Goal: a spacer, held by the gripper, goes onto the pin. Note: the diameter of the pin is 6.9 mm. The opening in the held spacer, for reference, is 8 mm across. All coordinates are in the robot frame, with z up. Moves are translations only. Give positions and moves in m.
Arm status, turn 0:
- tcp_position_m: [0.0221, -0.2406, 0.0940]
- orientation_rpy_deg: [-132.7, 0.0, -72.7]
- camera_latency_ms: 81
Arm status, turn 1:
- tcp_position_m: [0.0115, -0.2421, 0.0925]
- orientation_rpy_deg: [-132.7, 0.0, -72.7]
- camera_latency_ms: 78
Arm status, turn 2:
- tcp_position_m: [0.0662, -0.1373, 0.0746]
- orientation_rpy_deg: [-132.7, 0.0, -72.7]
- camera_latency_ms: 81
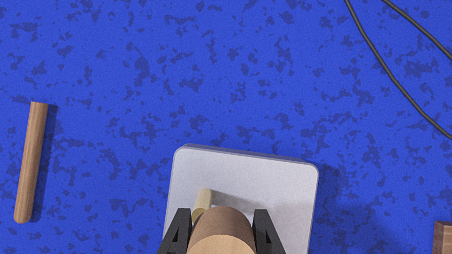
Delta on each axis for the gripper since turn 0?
[0.0441, 0.1033, -0.0194]
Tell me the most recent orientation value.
[-132.7, 0.0, -72.7]
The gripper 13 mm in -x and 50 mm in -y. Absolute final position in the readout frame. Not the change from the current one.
[0.0532, -0.1873, 0.0746]
